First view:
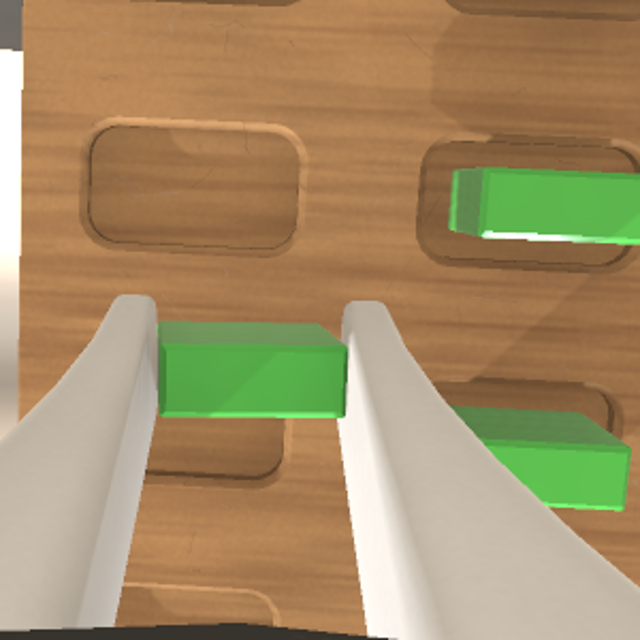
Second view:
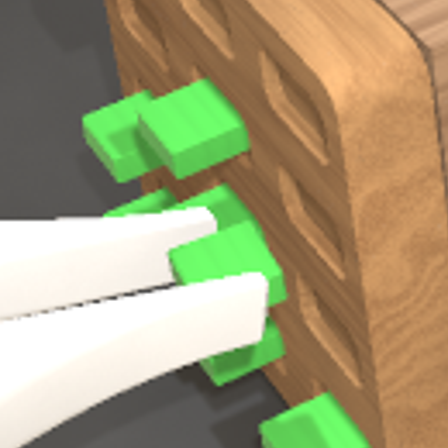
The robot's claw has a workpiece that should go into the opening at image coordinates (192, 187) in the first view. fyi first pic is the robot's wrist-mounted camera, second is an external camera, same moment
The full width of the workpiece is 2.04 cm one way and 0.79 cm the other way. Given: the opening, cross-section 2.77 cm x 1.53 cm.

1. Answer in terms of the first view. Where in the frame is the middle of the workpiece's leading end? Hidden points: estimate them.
(237,352)
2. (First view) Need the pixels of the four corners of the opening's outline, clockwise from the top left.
(88,123), (302,132), (295,251), (85,241)
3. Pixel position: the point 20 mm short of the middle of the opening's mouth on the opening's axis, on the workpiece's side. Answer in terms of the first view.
(182,188)
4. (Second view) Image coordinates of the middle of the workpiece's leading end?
(269,258)
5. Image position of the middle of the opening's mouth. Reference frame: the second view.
(328,329)
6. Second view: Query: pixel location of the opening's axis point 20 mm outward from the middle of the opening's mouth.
(249,367)
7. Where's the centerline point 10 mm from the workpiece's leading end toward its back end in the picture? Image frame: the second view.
(227,274)
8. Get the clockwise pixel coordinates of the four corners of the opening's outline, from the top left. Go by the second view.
(295,268), (355,340), (362,391), (304,319)
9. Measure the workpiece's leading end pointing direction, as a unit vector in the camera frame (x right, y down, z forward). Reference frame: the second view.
[0.92, -0.29, 0.27]
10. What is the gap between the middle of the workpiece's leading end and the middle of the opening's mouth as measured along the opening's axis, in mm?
8.4 mm
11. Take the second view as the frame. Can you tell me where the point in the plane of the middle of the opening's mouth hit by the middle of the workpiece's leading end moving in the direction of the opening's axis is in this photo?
(303,243)
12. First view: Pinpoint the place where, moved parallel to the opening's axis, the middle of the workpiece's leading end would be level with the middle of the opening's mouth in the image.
(238,342)
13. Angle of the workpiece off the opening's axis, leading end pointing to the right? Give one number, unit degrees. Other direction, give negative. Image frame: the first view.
-6
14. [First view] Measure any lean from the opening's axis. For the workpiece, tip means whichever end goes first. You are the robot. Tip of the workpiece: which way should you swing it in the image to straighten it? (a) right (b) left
a
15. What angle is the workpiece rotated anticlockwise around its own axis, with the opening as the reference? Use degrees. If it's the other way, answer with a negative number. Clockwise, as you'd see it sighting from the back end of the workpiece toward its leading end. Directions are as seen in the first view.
1
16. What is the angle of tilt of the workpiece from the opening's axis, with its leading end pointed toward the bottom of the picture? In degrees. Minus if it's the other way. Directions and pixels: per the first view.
0
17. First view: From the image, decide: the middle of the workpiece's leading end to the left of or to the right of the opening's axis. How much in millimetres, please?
right, 6.1 mm
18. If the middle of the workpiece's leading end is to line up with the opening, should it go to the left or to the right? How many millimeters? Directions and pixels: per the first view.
left, 6.1 mm
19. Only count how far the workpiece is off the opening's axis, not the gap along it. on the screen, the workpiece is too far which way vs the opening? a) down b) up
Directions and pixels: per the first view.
a
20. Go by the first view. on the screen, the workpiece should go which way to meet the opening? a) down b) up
b
